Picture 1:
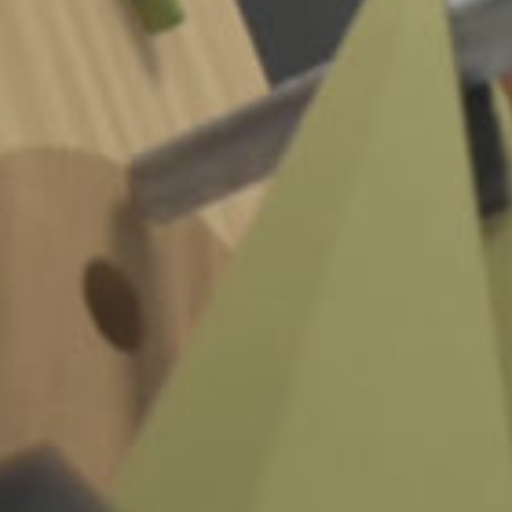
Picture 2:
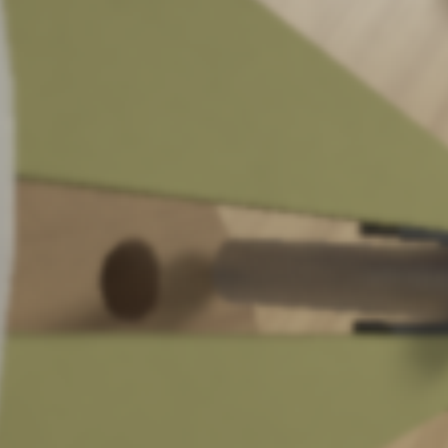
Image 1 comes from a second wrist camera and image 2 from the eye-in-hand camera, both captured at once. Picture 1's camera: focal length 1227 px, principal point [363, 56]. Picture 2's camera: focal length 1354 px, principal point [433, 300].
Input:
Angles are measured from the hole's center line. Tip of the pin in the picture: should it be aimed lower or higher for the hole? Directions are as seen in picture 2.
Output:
lower
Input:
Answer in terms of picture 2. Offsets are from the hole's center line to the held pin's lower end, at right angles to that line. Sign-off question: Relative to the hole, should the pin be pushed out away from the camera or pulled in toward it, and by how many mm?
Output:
In toward the camera, 16.1 mm
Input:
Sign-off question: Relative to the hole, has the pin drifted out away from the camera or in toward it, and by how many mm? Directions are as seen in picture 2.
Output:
Out away from the camera, 16.1 mm
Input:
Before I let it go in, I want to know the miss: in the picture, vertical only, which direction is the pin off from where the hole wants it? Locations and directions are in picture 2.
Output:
Up
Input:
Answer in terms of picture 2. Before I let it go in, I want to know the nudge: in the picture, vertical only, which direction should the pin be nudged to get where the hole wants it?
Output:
Down
